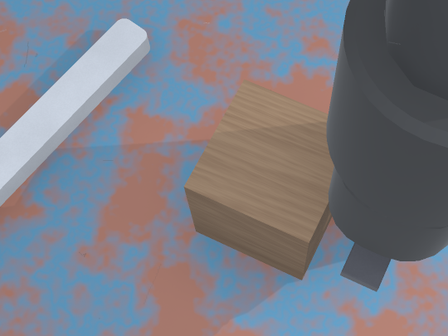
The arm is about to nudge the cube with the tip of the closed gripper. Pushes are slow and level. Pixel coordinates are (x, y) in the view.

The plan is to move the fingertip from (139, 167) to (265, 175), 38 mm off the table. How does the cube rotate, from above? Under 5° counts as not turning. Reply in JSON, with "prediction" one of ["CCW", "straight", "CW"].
{"prediction": "straight"}
